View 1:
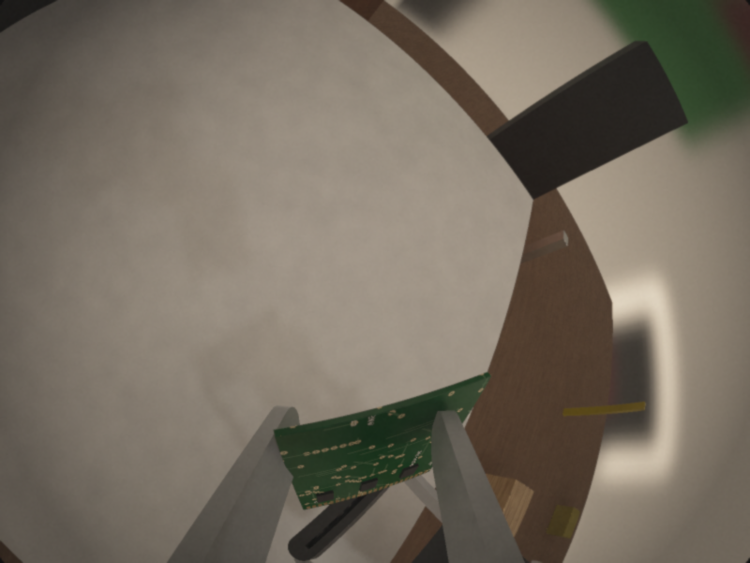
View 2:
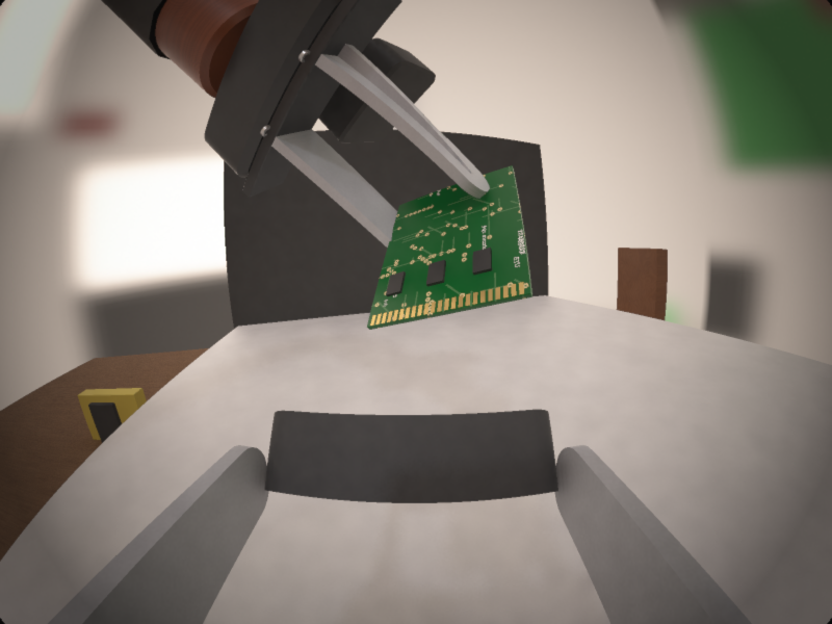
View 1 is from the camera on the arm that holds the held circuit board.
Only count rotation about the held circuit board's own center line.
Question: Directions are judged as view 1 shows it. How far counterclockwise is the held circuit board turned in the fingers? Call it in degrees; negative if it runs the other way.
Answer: 23
